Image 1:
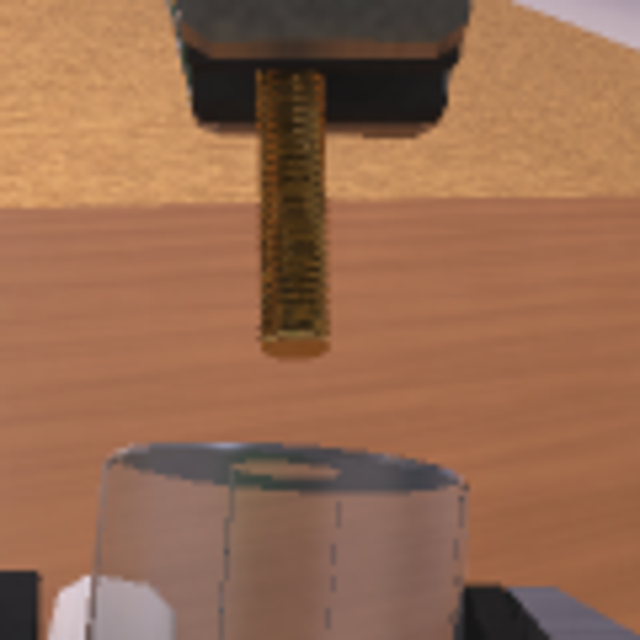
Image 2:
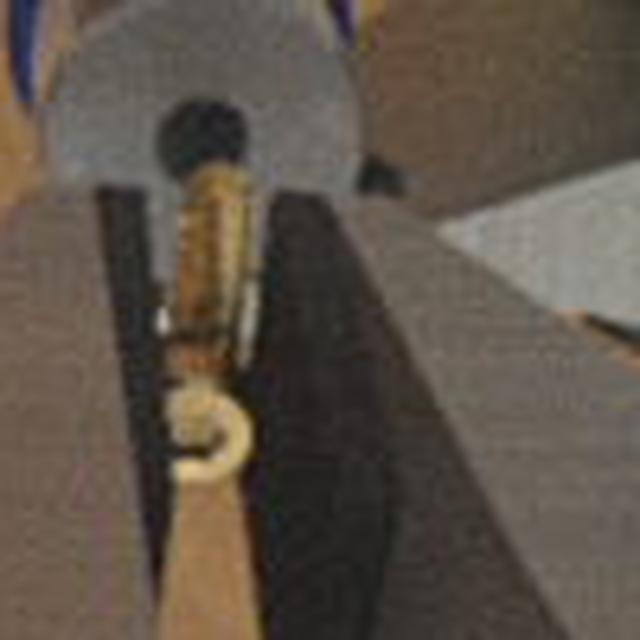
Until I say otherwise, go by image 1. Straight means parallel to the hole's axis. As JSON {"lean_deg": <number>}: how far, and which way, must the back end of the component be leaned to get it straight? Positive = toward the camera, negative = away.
{"lean_deg": 8.3}
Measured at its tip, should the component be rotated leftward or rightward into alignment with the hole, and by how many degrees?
Leftward, 3.7°
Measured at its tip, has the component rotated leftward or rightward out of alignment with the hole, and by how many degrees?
Rightward, 3.7°
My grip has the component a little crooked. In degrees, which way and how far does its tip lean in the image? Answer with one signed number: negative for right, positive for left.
-3.7°
